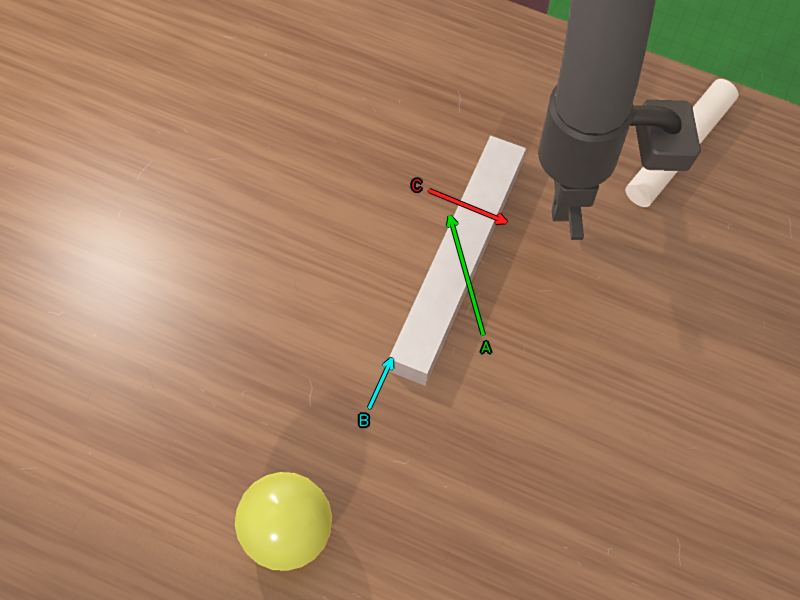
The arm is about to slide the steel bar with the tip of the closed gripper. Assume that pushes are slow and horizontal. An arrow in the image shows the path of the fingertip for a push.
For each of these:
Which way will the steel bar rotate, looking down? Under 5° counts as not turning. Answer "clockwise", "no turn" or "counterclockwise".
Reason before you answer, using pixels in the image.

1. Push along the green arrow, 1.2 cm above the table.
Center of mass: (459, 256)
Path: (483, 333) to (450, 217)
Looking along the push, its line passes 0.1 cm right of the center of mass.
That leaves almost no lever to turn it.
Answer: no turn
